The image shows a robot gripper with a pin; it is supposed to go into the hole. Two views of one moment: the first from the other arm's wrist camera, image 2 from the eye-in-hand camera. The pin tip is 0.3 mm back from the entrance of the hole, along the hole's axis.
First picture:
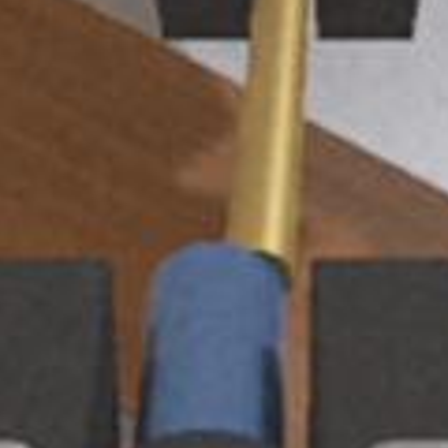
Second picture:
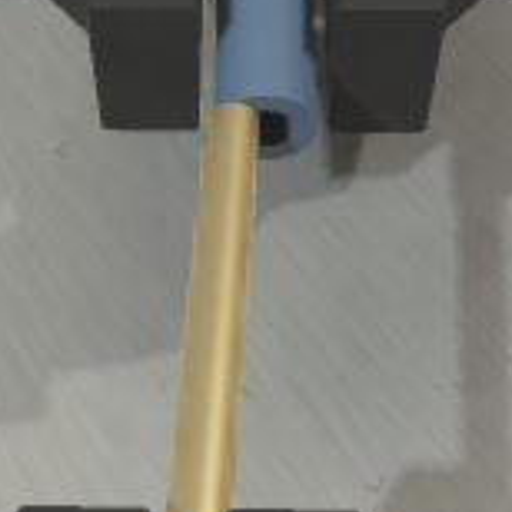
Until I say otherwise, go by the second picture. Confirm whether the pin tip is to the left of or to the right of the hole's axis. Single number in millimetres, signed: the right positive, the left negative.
-2.8

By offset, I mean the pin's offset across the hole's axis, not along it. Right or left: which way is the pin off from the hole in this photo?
It's off to the left.

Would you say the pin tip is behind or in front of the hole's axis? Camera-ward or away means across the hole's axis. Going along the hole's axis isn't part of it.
In front

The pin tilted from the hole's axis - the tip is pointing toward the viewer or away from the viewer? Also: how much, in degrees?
Away, 3 degrees

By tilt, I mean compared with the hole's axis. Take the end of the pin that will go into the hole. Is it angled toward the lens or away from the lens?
Away from the lens

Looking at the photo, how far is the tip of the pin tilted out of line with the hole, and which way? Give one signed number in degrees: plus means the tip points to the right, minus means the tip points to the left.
3°

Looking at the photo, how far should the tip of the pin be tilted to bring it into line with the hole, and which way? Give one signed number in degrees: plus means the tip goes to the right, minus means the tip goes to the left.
-3°
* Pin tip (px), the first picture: (258, 277)
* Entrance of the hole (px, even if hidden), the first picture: (215, 298)
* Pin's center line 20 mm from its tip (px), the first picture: (273, 105)
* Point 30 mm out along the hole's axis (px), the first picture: (224, 71)
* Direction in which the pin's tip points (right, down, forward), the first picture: [-0.05, 0.49, -0.87]
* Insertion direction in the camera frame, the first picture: [0.00, 0.44, -0.90]
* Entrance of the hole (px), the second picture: (265, 128)
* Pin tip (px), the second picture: (232, 121)
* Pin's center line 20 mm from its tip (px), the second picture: (215, 317)
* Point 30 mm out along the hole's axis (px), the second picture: (266, 447)
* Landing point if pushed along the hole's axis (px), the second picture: (232, 118)
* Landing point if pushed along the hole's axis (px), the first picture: (258, 280)

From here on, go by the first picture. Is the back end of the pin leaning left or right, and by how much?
Right, 3°

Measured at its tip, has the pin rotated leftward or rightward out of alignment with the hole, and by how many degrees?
Leftward, 3°
